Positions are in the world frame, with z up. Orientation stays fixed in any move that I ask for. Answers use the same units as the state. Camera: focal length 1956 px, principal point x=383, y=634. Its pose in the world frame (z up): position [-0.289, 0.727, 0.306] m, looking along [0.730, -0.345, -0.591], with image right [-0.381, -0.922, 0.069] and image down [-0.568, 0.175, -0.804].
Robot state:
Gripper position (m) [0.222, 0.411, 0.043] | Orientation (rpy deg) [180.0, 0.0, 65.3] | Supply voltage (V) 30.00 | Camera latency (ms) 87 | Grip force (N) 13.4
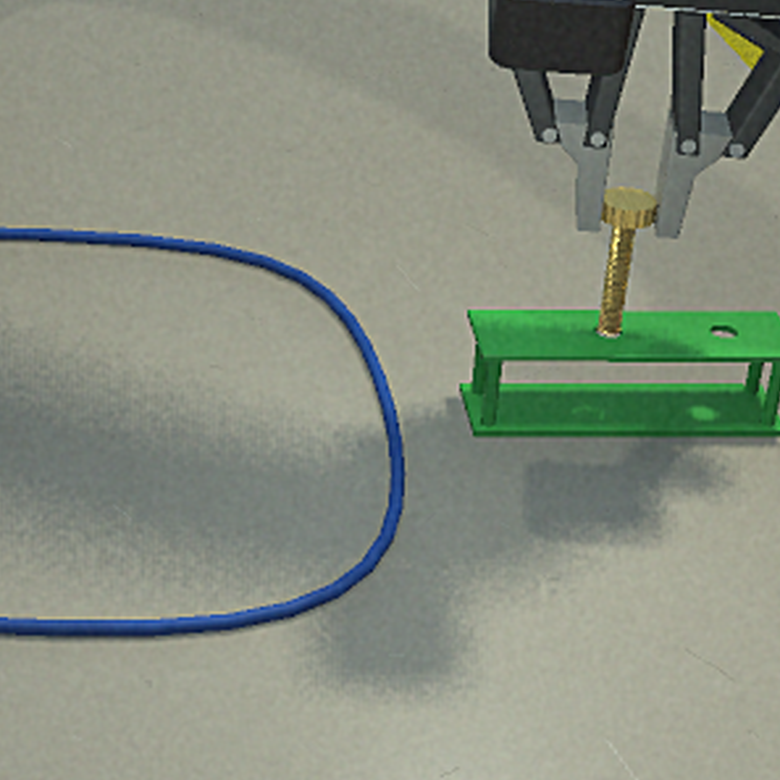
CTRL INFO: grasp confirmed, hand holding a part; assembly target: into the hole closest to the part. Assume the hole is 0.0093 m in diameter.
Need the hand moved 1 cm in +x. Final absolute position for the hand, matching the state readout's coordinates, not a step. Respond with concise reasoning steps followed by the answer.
Now at [0.222, 0.411, 0.043]
Move by [0.010, 0.000, 0.000]
x: 0.222 + 0.010 = 0.232
y: 0.411 + 0.000 = 0.411
z: 0.043 + 0.000 = 0.043
Final answer: [0.232, 0.411, 0.043]
